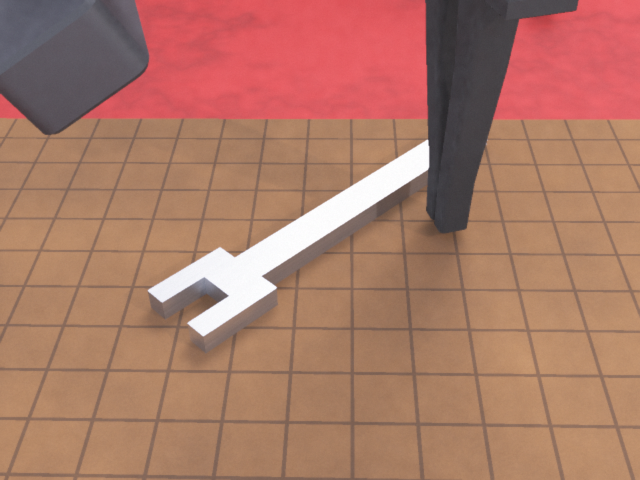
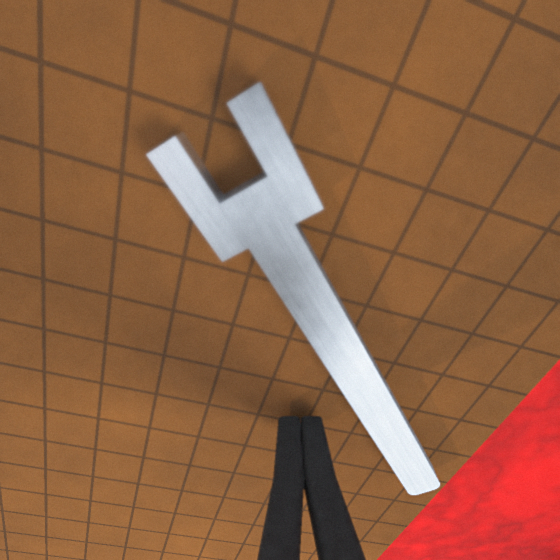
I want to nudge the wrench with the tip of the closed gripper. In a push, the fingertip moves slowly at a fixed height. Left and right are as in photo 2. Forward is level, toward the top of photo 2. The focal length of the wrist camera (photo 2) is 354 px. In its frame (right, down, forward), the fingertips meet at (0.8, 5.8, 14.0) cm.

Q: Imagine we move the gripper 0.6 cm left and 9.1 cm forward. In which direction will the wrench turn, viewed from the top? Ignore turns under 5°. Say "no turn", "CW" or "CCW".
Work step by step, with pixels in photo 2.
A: The push goes from (299, 426) to (286, 200).
In photo 2, it goes mostly up.
The center of mass is at (337, 340).
The push's line passes left of the center of mass.
Pushing up, left of the center of mass, turns it clockwise.
Answer: CW

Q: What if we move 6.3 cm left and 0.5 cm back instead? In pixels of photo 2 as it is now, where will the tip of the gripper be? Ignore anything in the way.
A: (143, 436)

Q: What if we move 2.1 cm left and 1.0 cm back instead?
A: (246, 442)

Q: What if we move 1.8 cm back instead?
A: (298, 454)
